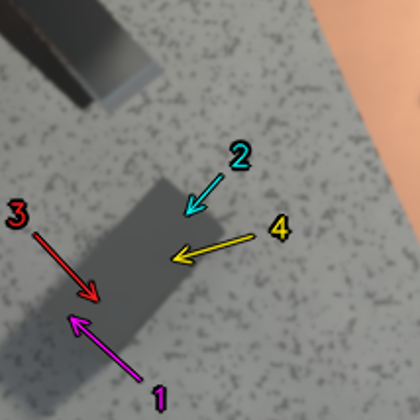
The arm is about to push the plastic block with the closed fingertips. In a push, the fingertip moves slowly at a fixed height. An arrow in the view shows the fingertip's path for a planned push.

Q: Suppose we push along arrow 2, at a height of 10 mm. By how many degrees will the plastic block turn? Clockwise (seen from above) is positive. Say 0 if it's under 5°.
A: 0
